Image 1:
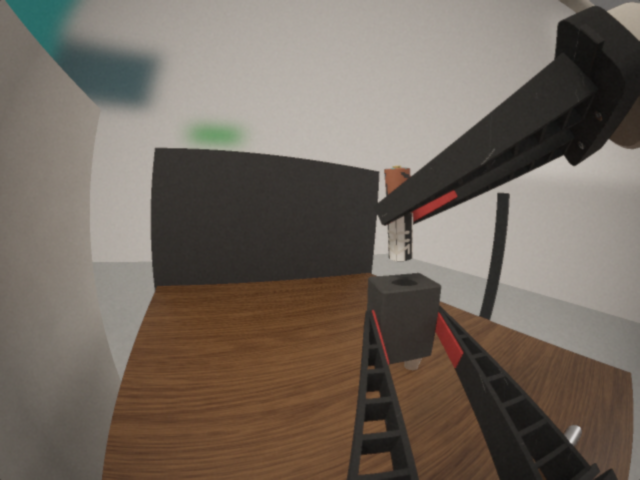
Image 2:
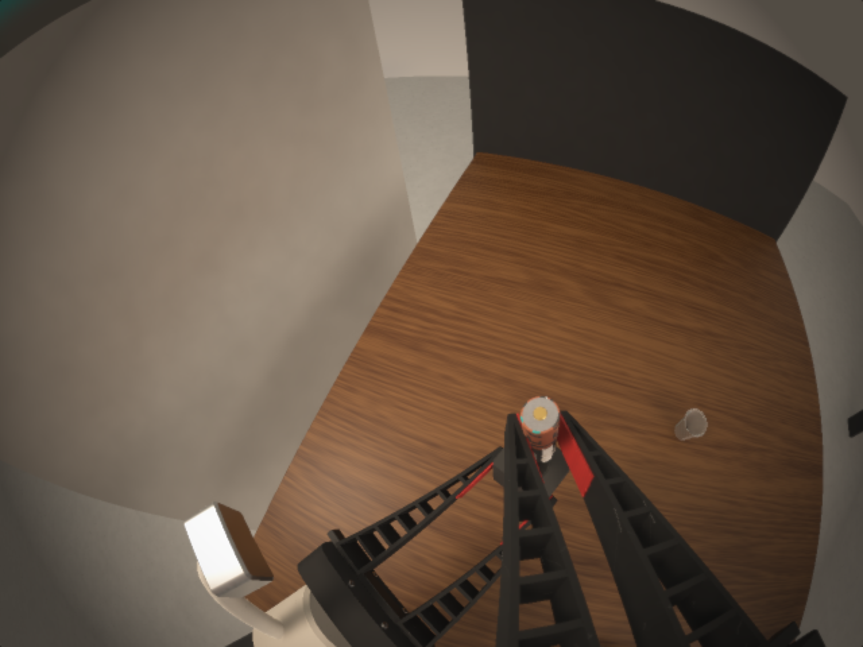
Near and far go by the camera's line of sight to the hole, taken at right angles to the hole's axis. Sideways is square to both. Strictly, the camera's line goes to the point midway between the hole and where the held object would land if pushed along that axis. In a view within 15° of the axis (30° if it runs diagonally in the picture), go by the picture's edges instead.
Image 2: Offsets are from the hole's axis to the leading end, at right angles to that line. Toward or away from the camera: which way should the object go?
Toward the camera
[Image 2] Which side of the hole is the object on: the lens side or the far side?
the far side
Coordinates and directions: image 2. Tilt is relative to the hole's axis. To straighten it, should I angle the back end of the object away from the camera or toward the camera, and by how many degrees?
Away from the camera, 4.0 degrees
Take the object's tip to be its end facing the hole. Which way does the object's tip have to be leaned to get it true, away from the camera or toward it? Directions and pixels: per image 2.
Toward
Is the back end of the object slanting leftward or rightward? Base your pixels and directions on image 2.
It slants leftward.
